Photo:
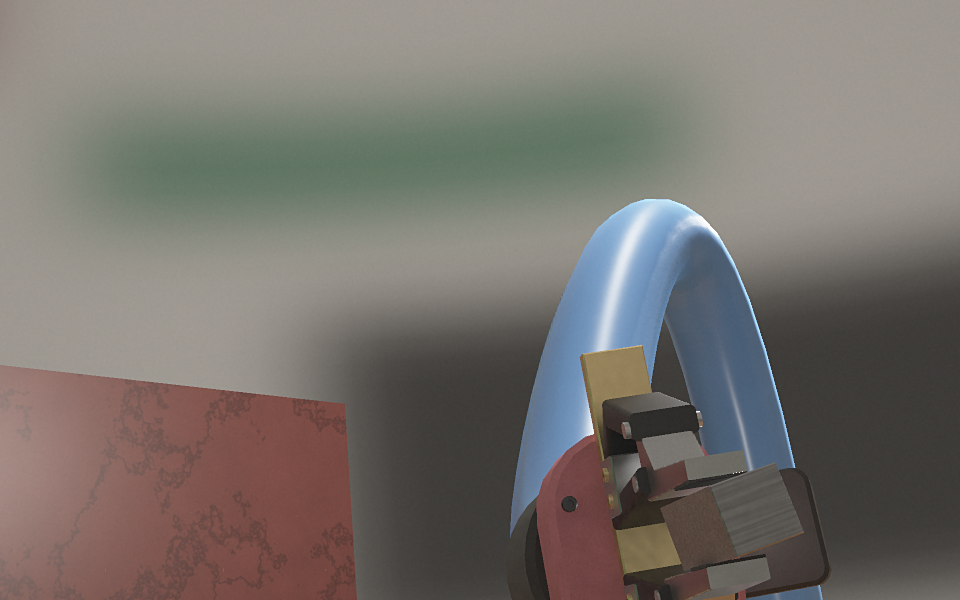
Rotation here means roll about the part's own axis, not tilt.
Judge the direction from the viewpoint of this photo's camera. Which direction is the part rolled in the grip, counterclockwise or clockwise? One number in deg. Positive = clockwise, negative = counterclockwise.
-10.3

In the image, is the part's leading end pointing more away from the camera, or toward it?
toward

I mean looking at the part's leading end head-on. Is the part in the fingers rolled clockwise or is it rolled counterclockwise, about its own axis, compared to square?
counterclockwise

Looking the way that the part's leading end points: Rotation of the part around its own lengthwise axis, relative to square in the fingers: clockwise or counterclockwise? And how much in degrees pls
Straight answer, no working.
10.3° clockwise

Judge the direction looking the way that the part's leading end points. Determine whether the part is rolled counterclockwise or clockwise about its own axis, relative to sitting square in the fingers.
clockwise
